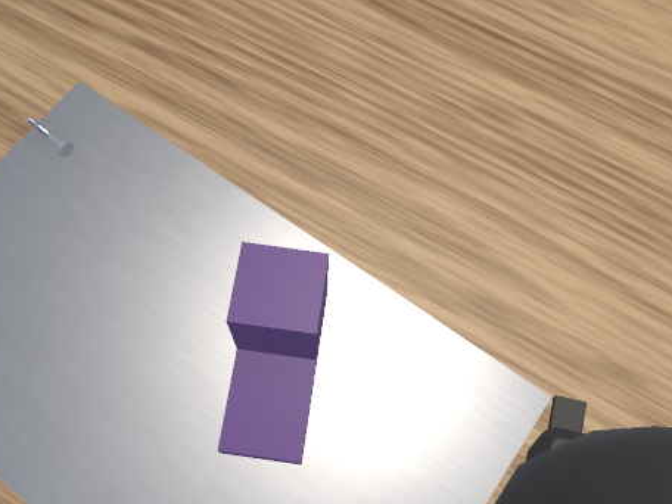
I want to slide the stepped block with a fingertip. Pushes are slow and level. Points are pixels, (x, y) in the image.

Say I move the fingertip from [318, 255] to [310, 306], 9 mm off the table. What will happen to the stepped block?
It slides, and turns clockwise by about 5° (seen from above).
